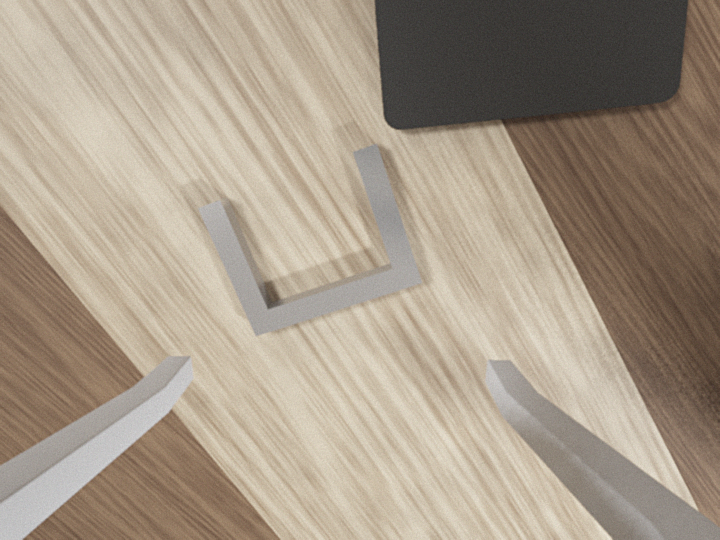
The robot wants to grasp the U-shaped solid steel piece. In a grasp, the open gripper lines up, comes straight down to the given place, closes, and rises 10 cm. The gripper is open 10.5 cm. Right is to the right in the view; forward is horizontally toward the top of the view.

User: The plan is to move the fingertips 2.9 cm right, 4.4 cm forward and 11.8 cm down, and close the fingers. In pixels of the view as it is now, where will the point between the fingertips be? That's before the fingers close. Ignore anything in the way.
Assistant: (400, 203)

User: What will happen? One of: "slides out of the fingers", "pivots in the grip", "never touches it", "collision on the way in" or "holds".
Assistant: pivots in the grip

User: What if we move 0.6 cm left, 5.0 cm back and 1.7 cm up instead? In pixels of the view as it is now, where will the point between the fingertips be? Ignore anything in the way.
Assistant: (321, 520)

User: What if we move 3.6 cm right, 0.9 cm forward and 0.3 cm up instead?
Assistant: (442, 350)

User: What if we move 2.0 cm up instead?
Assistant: (334, 400)

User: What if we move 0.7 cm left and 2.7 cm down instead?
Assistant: (326, 336)
